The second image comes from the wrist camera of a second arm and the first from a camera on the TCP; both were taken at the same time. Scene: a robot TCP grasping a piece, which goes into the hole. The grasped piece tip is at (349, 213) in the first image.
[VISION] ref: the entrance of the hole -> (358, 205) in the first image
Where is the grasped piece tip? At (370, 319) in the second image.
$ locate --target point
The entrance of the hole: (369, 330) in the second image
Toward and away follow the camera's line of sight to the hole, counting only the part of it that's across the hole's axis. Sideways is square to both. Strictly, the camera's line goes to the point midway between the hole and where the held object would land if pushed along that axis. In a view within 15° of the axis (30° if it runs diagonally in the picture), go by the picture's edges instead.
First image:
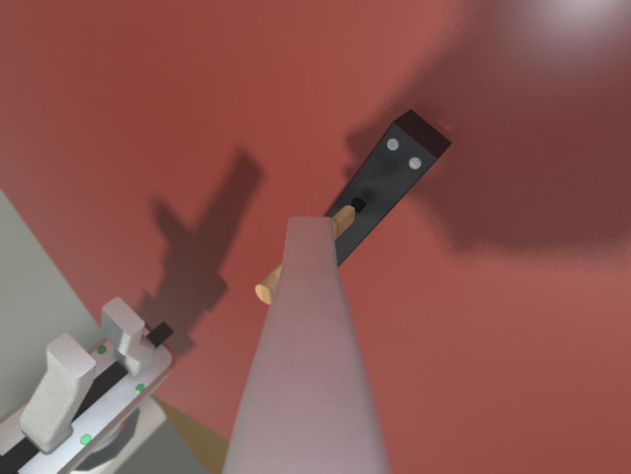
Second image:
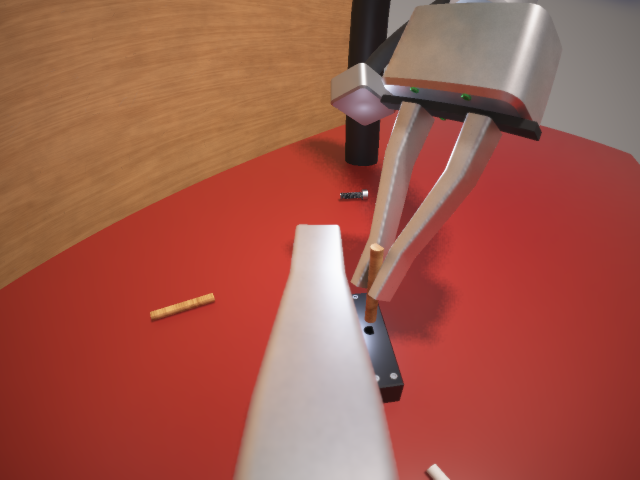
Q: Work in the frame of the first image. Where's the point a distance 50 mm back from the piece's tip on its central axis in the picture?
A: (268, 290)

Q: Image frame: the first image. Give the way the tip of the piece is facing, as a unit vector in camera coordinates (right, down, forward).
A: [0.54, -0.50, 0.68]

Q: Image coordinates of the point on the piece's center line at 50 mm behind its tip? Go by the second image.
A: (377, 250)

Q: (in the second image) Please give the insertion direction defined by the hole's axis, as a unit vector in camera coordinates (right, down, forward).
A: [0.01, 0.83, 0.55]

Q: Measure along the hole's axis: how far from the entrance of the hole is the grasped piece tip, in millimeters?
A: 9 mm

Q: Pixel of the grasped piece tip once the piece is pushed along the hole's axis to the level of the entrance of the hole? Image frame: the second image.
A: (369, 328)

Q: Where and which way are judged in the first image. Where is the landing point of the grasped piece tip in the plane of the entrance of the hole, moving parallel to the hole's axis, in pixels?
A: (359, 203)

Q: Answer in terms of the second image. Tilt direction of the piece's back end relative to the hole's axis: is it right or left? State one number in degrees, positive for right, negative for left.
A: 0.0

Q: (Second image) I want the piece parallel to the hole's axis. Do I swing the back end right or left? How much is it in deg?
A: 0.0°

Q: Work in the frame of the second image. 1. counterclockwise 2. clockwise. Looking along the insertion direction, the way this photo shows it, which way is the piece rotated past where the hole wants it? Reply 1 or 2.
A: 1

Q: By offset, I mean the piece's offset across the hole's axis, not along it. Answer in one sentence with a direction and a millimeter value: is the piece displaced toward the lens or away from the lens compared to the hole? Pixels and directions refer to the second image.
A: It is displaced 1 mm away from the lens.

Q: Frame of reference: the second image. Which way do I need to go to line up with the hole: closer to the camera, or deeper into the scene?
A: Closer to the camera.
